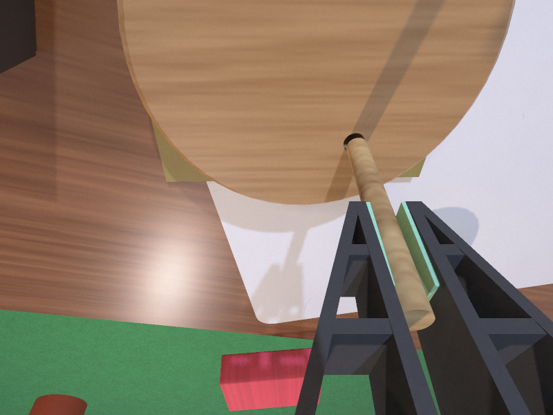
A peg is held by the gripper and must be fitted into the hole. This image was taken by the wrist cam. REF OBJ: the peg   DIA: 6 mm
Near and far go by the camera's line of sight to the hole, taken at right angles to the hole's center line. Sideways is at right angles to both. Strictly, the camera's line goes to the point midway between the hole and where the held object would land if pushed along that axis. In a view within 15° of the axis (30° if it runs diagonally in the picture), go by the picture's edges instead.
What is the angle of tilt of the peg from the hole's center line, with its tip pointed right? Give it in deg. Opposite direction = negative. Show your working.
Tip at (357, 147)
50 mm back along its center line: (404, 289)
If it were straight, that would be at (432, 290)
The difference has a component of 24.7 px left
At about 6.15 px/mm, that's 24.7 / 6.15 = 4.0 mm
Its rear end leans asin(4.0 / 50) = 5° that way, so its tip points right
Final answer: +5

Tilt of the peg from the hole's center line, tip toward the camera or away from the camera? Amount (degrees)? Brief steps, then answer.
If it were straight, the peg would be seen about 33° from end-on
It's seen about 30° from end-on
Its rear end leans 33 - 30 = 3° toward the camera, so its tip points away from the camera
Final answer: Away, 3°
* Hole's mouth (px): (354, 143)
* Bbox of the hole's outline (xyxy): [343, 133, 364, 152]
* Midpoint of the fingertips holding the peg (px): (378, 221)
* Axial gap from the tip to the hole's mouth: 1.8 mm
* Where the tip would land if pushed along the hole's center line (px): (355, 144)
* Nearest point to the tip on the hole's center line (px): (355, 146)
